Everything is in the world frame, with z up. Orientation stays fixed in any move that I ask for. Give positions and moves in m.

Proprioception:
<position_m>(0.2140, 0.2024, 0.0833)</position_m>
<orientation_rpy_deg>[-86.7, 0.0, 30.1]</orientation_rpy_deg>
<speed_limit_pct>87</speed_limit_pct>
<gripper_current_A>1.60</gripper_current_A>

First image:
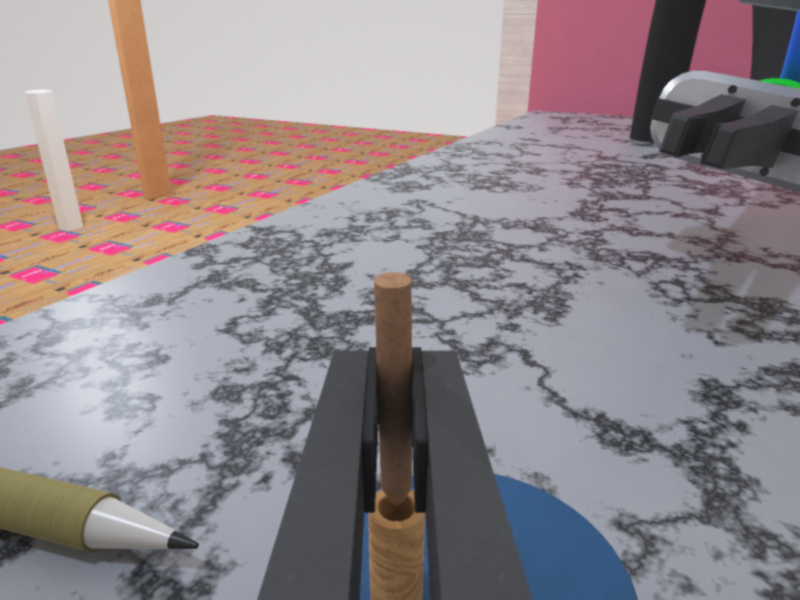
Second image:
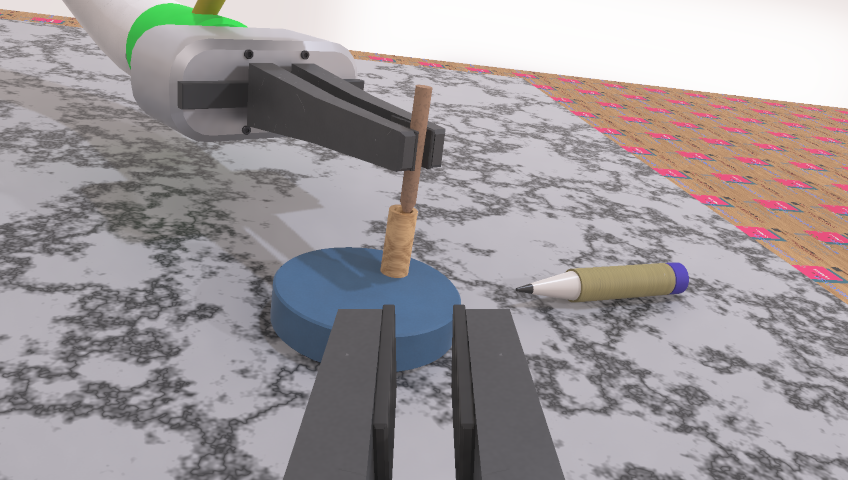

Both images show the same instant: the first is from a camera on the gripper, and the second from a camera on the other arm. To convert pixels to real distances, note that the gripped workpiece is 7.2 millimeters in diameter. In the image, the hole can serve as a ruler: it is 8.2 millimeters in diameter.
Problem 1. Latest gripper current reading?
1.60 A
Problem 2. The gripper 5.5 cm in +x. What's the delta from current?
(0.0550, 0.0000, 0.0000)
